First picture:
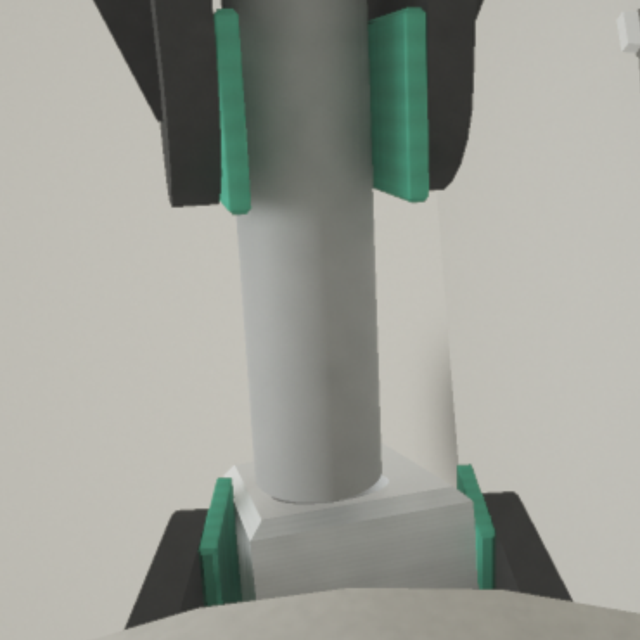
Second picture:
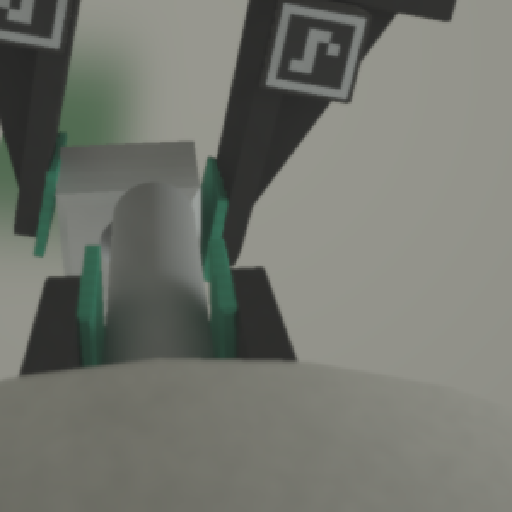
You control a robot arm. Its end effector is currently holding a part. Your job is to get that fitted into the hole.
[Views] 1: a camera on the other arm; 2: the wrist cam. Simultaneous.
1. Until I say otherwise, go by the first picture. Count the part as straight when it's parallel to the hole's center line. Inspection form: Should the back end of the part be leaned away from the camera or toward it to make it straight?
The back end should be leaned 13° away from the camera.
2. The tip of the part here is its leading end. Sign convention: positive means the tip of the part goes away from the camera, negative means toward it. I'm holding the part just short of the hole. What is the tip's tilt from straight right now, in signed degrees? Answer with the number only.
13
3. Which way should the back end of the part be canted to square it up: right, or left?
It should be canted left.
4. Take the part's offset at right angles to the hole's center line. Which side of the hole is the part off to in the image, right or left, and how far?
Left, 1.1 mm
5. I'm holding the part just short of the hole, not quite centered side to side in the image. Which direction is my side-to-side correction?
Rightward.
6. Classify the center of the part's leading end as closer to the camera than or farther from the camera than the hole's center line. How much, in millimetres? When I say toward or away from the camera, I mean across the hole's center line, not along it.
9.4 mm closer
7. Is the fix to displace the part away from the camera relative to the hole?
Yes
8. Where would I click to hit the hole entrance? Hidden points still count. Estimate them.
[329, 487]
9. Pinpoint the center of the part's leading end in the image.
[318, 472]
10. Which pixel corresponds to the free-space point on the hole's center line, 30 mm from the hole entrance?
[304, 250]
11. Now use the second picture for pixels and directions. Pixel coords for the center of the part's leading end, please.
[153, 219]
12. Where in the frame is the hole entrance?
[139, 244]
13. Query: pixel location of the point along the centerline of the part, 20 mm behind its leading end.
[155, 279]
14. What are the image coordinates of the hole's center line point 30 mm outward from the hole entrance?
[143, 376]
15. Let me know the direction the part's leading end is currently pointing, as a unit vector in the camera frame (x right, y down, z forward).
[-0.05, -0.27, 0.96]
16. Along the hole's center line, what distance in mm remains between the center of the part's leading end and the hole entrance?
4.1 mm
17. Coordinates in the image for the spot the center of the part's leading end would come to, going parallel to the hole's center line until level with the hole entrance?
[152, 204]
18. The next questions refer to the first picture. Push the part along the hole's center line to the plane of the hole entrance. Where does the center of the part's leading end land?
[322, 507]
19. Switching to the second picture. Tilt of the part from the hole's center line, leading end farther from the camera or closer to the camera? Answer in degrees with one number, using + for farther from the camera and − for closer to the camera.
13
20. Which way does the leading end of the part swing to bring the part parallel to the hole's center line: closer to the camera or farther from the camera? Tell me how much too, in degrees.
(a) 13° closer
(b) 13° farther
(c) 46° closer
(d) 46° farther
a
